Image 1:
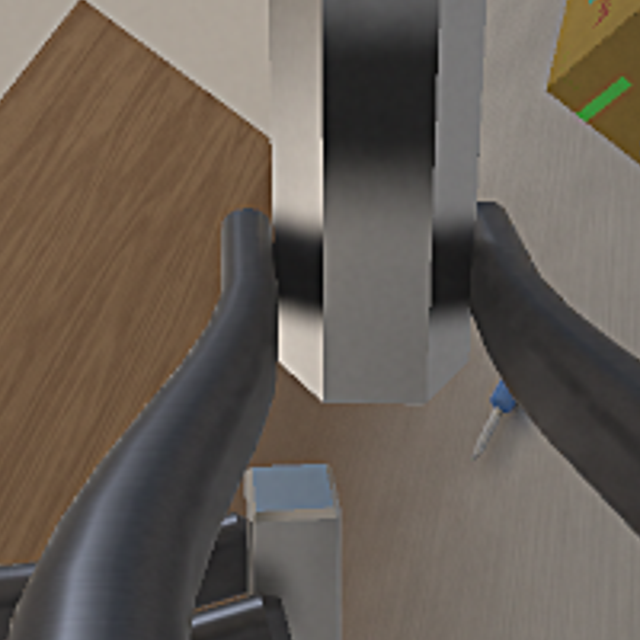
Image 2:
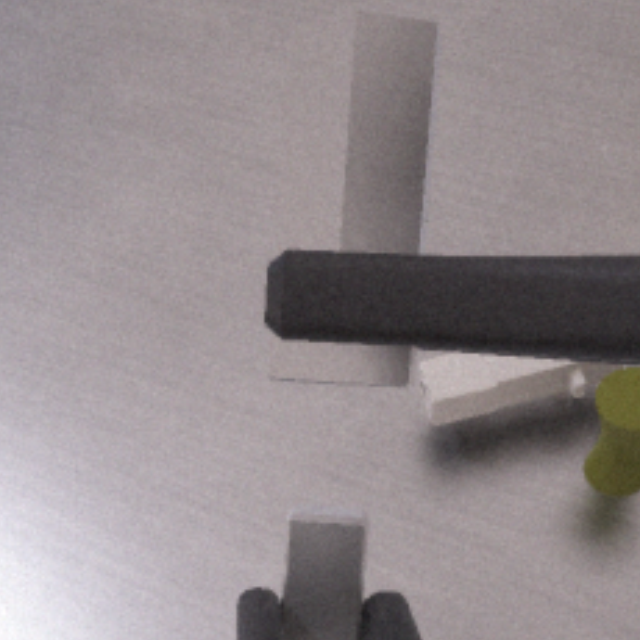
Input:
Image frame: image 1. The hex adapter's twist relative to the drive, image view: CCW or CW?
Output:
CCW
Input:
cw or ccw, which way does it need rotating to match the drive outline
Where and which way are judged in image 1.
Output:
cw
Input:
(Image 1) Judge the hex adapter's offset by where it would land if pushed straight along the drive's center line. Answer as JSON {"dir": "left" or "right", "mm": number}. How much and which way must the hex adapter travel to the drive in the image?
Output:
{"dir": "left", "mm": 8.2}
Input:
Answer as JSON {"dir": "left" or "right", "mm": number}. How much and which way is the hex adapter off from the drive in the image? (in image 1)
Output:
{"dir": "right", "mm": 8.2}
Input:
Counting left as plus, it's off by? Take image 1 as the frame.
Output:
-8.2 mm
